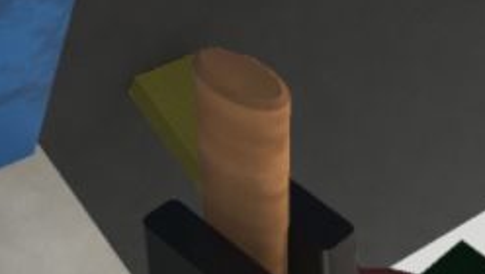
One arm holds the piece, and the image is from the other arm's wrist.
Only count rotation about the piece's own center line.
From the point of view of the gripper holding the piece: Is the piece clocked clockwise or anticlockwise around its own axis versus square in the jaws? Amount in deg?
8° clockwise
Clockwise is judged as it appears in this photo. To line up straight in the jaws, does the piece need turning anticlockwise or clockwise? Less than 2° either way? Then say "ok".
clockwise
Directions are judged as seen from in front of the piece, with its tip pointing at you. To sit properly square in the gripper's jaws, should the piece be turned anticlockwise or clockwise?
clockwise
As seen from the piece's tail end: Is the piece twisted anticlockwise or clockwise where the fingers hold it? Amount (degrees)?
8° clockwise
